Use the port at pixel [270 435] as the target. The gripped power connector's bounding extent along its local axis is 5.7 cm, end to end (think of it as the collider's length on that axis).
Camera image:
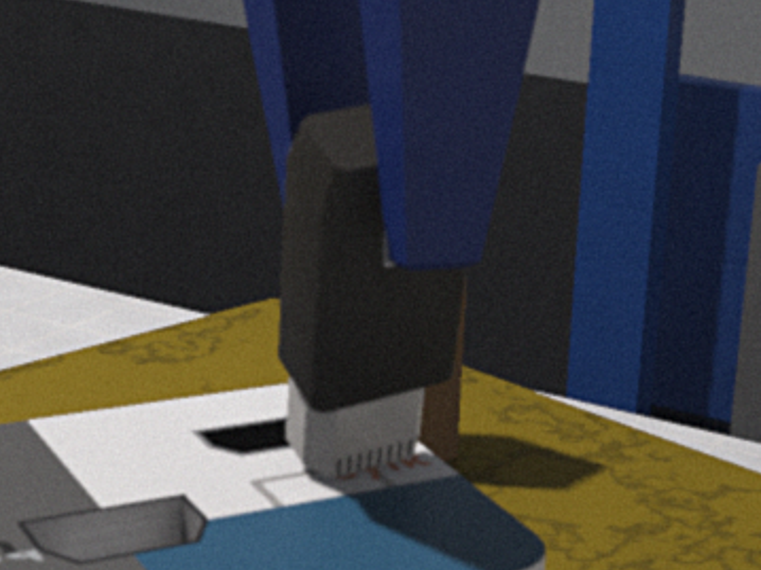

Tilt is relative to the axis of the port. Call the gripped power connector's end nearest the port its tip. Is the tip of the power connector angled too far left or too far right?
Too far left

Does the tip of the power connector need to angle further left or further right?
Further right

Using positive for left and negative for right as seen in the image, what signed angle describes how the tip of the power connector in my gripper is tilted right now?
2°

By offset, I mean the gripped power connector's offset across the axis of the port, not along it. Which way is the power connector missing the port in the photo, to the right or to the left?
It's missing it to the right.

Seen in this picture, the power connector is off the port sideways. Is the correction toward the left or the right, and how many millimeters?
Toward the left, 13 mm

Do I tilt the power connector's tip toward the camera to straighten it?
Yes.

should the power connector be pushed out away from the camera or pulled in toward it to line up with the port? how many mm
pushed out away from the camera, 12 mm
